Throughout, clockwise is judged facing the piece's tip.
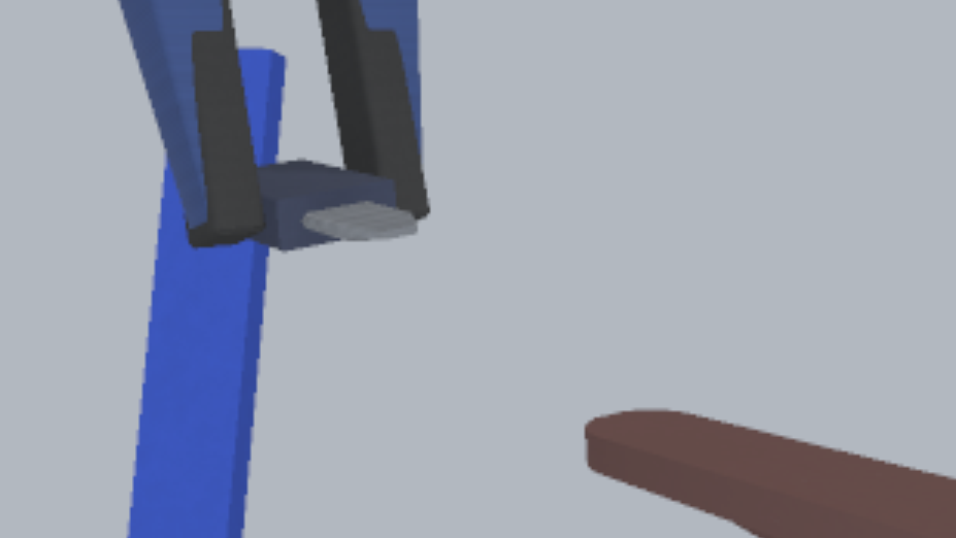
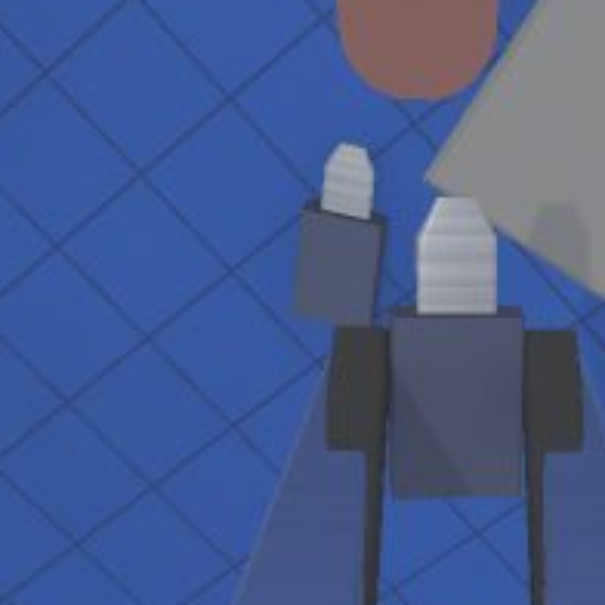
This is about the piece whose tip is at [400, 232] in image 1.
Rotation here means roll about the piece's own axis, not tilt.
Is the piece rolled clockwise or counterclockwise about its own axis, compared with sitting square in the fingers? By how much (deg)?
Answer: counterclockwise, 5°

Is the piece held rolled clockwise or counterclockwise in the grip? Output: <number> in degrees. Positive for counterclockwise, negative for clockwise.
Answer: 5
